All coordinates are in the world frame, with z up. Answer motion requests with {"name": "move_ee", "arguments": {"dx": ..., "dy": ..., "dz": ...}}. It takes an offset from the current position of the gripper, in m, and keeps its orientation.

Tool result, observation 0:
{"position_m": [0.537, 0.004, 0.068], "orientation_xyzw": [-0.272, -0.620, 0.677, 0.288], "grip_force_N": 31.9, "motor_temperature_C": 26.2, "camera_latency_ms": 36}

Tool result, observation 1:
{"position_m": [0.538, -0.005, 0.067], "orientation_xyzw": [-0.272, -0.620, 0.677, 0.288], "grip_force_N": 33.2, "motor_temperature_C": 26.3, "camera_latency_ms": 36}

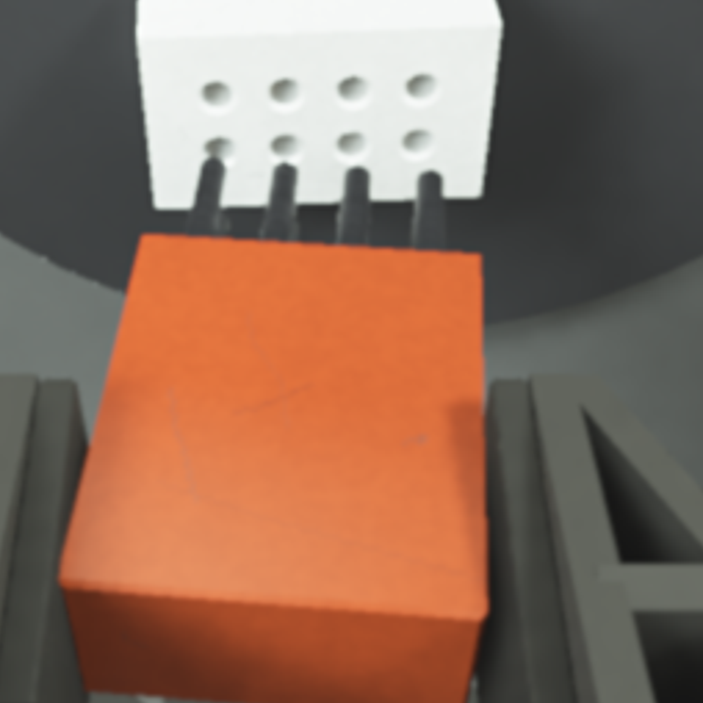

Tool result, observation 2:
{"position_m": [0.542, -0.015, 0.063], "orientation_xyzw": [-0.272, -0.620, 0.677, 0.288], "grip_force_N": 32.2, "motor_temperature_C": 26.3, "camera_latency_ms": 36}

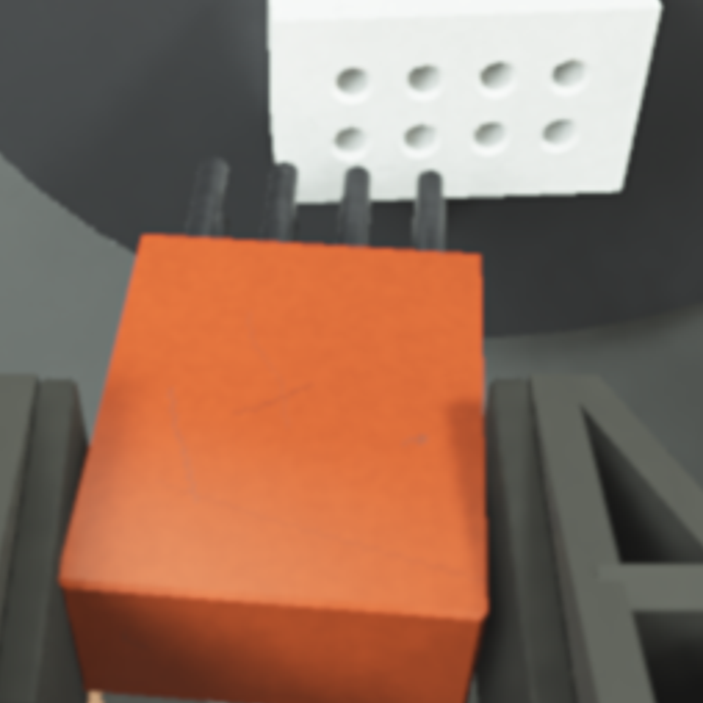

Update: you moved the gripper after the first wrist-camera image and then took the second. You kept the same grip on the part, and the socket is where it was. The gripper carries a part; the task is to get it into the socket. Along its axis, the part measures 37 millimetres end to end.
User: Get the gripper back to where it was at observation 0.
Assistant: {"name": "move_ee", "arguments": {"dx": -0.005, "dy": 0.019, "dz": 0.005}}
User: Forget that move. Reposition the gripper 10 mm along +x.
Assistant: {"name": "move_ee", "arguments": {"dx": 0.010, "dy": 0.000, "dz": 0.000}}
